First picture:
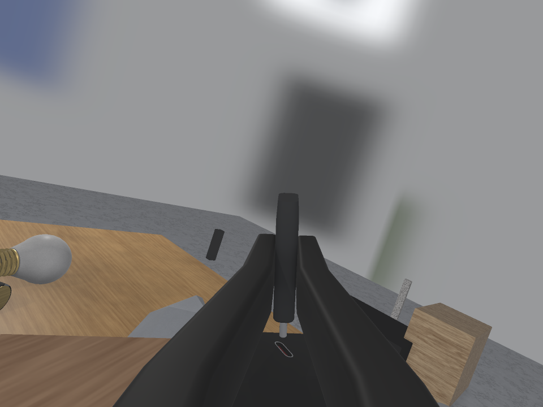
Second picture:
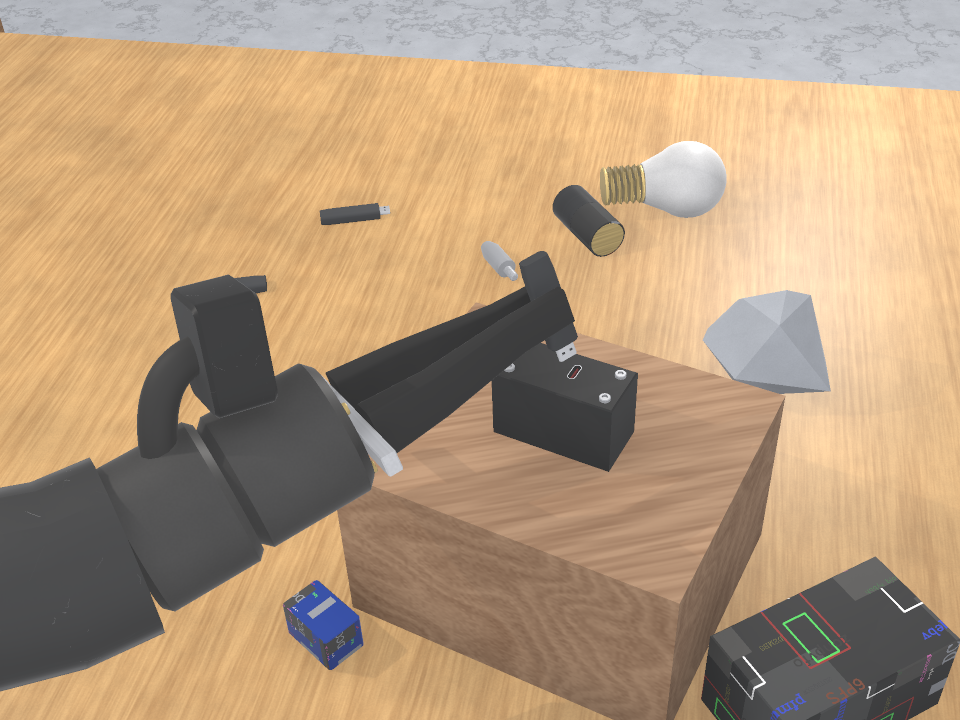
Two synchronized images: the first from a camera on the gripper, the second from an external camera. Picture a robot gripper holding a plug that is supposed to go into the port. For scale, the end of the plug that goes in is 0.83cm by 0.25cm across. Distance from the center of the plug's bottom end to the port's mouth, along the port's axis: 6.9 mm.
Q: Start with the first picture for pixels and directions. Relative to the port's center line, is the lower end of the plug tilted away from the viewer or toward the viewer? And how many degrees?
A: away, 13.2°

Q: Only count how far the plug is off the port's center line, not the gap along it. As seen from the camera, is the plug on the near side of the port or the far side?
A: near

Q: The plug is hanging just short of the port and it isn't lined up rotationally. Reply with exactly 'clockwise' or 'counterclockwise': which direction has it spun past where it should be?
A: clockwise

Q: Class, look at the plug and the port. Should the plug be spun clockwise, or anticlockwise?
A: anticlockwise

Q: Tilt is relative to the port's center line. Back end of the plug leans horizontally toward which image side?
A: Left

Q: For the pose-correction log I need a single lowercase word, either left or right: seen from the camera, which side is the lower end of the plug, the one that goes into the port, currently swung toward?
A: right
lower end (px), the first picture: (283, 330)
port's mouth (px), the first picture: (283, 349)
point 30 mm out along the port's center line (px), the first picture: (311, 269)
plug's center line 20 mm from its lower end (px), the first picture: (285, 277)
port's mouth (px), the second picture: (574, 371)
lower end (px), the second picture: (568, 357)
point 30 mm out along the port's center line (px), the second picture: (575, 314)
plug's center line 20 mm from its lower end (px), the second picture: (553, 316)
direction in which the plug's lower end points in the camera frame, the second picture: [0.33, 0.82, 0.48]
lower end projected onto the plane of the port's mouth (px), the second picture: (567, 369)
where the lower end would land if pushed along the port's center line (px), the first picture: (276, 349)

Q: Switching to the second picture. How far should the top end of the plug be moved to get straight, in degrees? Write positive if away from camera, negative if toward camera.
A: -8.5°

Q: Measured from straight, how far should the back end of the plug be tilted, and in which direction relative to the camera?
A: 8.5°, toward the camera
